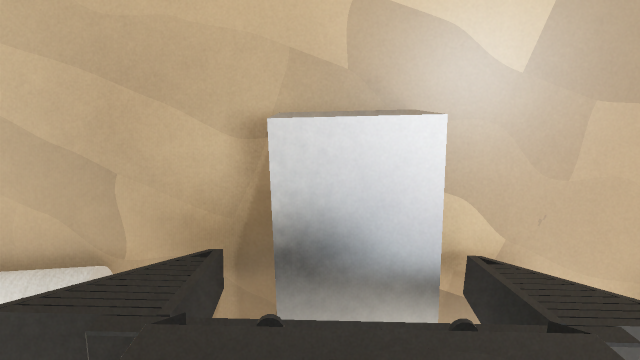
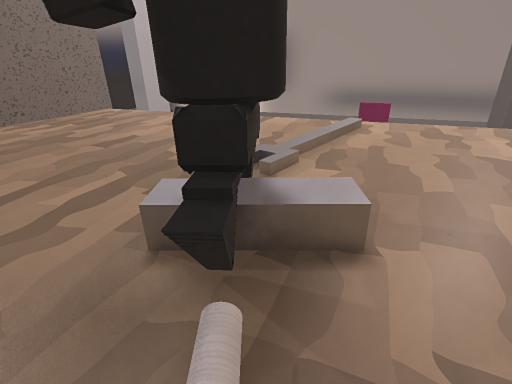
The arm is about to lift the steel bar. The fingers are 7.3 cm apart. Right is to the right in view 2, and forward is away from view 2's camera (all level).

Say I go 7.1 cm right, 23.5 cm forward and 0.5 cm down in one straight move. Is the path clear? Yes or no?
No
